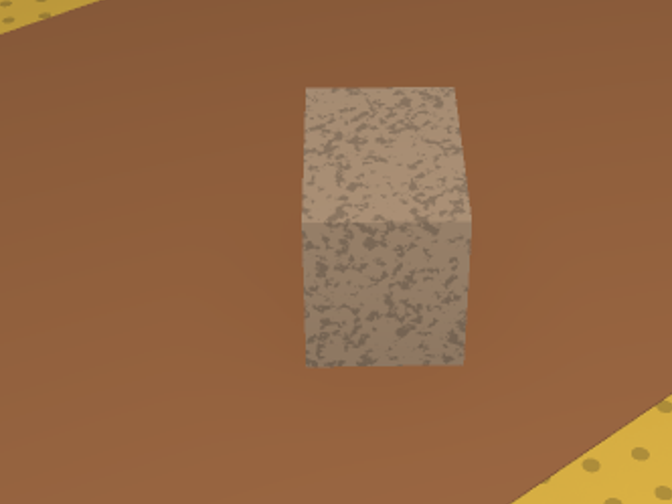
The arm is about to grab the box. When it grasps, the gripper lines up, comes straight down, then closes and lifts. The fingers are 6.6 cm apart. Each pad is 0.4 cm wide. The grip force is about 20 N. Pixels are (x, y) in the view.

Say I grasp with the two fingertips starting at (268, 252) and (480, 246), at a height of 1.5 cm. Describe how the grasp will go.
It's held firmly, and lifts cleanly.
